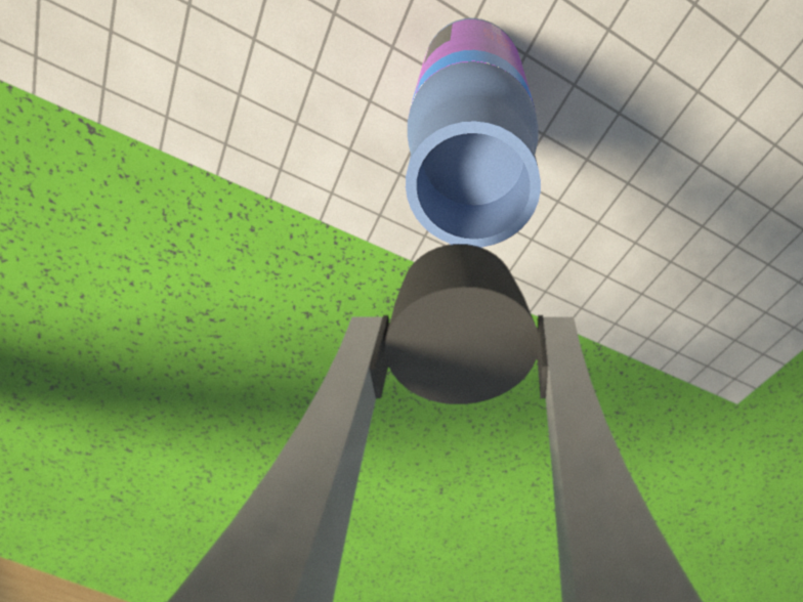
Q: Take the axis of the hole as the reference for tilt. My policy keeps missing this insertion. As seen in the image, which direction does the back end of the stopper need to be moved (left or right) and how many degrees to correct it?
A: Left, 4 degrees
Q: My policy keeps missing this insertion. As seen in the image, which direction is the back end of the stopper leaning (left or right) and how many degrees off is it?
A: Right, 4 degrees
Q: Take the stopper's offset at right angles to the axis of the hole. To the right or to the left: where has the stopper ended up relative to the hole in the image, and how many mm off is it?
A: To the left, 4 mm
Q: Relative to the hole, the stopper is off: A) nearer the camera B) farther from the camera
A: B
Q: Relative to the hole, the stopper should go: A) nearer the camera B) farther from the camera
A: A
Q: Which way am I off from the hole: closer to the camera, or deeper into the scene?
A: Deeper into the scene.
